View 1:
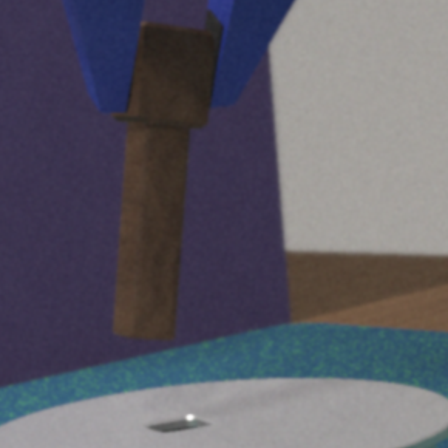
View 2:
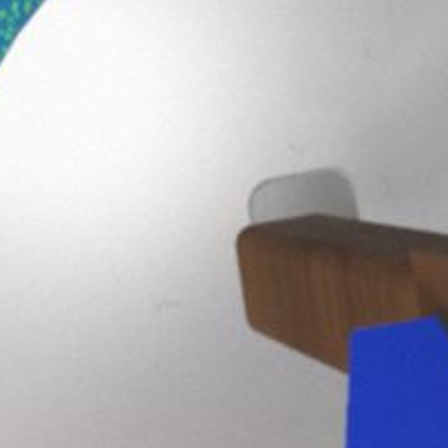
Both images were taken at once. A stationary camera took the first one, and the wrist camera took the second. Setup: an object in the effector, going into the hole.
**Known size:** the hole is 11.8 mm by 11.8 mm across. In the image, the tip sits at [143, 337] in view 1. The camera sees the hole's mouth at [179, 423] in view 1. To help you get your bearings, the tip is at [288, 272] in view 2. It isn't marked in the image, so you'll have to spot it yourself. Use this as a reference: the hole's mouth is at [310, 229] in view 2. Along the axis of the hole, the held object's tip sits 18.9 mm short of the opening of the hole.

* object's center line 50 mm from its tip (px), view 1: [161, 84]
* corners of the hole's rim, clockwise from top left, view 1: [140, 424], [192, 415], [217, 423], [164, 432]
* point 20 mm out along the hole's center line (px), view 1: [170, 327]
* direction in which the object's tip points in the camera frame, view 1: [-0.10, 0.99, 0.13]
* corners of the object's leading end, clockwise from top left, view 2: [236, 232], [325, 216], [340, 312], [251, 329]
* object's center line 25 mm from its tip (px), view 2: [404, 307]
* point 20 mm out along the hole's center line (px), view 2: [352, 253]
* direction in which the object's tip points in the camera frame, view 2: [-0.22, 0.15, 0.97]
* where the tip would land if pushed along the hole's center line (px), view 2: [257, 247]
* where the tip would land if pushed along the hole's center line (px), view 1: [152, 429]

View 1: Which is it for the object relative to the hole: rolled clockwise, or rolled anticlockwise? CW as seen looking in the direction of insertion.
clockwise

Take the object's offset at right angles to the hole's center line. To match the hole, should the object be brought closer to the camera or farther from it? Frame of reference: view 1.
Farther

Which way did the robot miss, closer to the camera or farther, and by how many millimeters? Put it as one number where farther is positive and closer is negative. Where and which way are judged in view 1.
-3.2 mm

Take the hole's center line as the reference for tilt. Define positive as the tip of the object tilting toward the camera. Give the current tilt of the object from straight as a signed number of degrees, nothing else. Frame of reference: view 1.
4

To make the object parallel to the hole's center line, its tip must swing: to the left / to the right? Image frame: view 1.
right

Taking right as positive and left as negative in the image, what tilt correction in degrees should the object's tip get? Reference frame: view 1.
9°

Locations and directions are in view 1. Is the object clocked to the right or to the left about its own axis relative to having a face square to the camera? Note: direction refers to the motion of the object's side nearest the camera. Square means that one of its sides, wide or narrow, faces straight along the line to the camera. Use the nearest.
right
